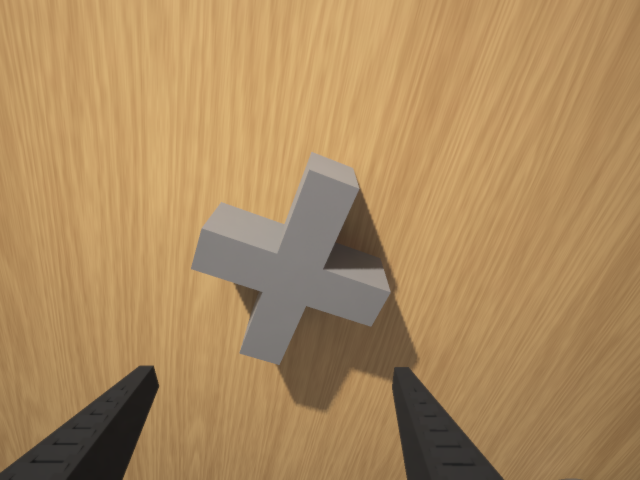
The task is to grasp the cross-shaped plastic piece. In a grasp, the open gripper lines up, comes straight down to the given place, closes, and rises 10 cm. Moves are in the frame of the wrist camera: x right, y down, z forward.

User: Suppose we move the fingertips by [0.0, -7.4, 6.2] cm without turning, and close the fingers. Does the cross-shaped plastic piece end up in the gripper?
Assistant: Yes

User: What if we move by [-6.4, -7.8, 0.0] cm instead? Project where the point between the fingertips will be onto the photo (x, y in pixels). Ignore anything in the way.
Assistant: [50, 105]

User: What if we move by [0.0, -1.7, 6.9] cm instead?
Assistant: [292, 286]
